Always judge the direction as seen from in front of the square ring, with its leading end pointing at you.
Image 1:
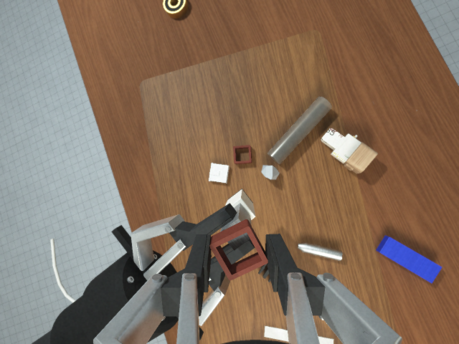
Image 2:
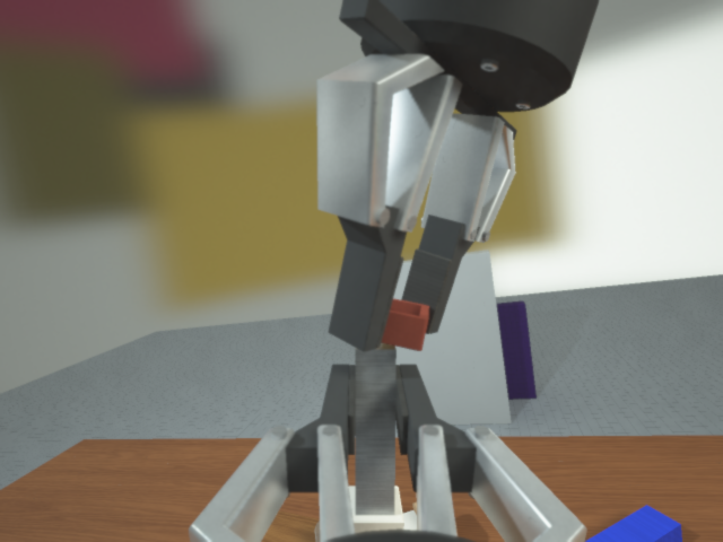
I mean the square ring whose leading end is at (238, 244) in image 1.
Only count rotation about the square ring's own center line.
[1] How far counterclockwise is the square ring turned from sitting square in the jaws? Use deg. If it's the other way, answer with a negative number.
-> -27.4
